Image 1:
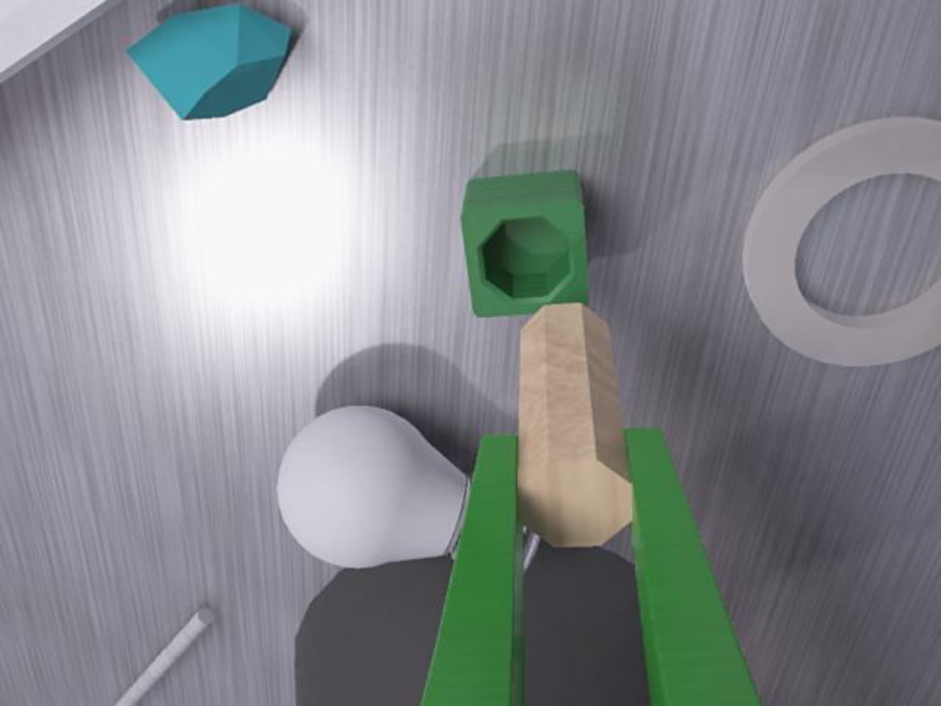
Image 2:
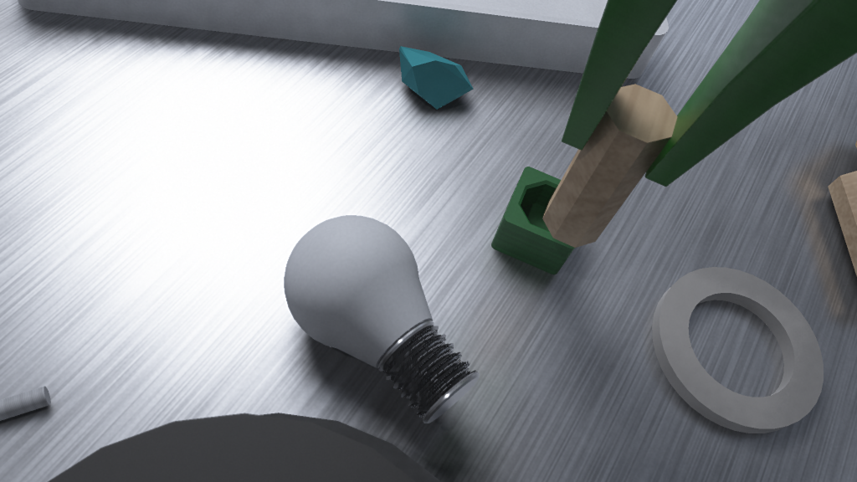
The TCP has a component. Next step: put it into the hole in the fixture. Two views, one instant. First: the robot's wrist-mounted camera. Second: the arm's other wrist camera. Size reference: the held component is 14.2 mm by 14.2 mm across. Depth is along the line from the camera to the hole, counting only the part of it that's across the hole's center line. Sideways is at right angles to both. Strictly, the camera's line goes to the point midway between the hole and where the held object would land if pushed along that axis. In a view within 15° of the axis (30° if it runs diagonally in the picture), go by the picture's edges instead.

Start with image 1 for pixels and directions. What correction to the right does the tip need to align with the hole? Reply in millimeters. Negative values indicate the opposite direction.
-6
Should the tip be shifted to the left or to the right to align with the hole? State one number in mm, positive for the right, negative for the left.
-6
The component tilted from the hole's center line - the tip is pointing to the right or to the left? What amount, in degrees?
0°
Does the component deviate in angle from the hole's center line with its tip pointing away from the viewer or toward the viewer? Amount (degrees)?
0°
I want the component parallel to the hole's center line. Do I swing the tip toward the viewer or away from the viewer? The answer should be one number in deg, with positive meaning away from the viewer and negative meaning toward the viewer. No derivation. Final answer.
0
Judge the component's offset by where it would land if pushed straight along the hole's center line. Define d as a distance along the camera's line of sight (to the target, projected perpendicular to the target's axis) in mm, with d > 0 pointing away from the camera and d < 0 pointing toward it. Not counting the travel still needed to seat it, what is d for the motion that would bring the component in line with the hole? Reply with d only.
-10
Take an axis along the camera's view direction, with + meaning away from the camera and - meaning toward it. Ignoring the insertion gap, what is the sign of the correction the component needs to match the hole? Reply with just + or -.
-
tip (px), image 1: (564, 341)
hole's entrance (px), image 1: (526, 261)
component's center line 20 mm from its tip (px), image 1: (569, 411)
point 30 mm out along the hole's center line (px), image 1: (525, 352)
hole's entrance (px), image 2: (549, 206)
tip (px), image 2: (572, 221)
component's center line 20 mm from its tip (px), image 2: (602, 174)
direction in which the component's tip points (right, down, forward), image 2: [-0.16, 0.50, 0.85]
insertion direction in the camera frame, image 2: [-0.16, 0.50, 0.85]
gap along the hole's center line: 11 mm
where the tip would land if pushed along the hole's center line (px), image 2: (558, 242)
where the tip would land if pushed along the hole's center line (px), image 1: (563, 310)
